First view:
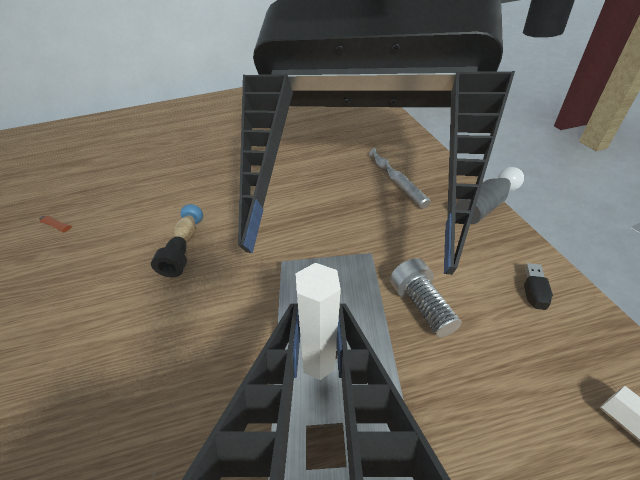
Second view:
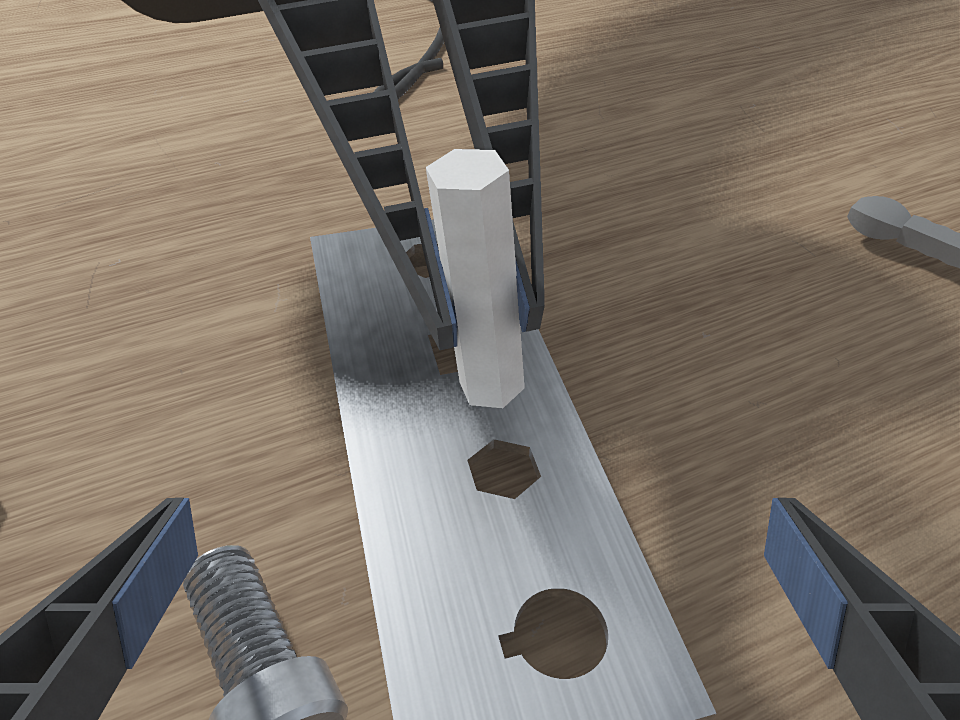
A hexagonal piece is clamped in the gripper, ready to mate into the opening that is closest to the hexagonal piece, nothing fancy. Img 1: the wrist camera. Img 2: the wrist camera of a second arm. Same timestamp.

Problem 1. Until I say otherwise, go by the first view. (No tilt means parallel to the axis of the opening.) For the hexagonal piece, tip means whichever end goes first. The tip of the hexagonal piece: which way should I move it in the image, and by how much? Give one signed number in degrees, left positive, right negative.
-5°
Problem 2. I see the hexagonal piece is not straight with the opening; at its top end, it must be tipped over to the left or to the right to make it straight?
It must be tipped to the left.
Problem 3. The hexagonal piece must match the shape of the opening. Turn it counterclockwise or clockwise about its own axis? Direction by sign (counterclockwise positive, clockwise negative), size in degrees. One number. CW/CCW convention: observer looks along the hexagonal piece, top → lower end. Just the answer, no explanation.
-4
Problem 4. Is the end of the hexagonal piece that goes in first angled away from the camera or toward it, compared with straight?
away
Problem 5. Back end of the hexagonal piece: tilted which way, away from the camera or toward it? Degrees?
Toward the camera, 2°
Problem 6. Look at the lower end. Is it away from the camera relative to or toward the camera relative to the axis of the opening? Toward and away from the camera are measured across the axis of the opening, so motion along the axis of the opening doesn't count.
Toward
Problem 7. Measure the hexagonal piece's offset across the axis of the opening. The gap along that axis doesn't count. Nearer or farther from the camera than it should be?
nearer
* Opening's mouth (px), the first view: x=320, y=350
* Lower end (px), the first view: x=318, y=362
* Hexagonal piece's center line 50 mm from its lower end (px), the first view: x=317, y=300
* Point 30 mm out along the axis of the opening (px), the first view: x=315, y=319
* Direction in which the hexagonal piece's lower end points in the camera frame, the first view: [0.00, 0.71, 0.71]
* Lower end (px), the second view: x=491, y=385
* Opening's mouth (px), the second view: x=503, y=468
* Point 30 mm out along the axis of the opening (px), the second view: x=507, y=386
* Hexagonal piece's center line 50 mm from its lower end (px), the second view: x=472, y=216
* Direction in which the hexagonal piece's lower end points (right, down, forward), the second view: [0.08, 0.71, 0.70]
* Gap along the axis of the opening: 15.7 mm
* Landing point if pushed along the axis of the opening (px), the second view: x=490, y=426
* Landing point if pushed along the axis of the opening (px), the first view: x=321, y=377
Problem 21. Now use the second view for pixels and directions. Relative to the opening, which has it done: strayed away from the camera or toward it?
away
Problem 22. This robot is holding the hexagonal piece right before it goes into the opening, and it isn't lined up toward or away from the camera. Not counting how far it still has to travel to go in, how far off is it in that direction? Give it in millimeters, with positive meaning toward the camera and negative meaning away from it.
-13.4 mm
